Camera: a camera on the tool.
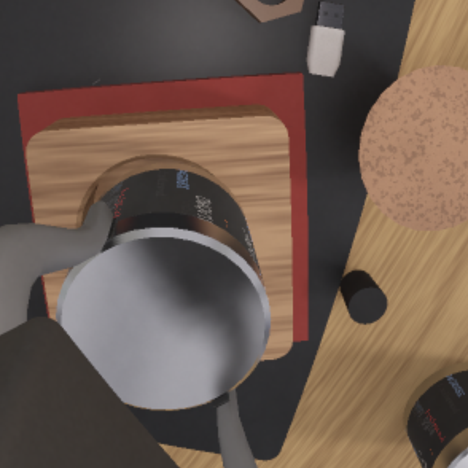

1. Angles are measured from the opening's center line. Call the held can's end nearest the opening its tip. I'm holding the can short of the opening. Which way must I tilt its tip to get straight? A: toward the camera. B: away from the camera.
B

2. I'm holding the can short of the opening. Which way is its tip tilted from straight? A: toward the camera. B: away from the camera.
A

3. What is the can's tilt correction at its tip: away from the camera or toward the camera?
The tip needs 2° away from the camera.

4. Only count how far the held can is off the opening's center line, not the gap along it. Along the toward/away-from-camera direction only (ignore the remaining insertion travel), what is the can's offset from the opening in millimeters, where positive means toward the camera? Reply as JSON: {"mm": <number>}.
{"mm": 4}

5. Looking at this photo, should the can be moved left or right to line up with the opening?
It should be moved left.

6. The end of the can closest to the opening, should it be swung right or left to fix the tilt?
It should be swung right.

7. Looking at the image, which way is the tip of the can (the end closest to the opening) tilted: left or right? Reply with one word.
left

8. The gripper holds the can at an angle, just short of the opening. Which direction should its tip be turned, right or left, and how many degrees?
Right, 2 degrees
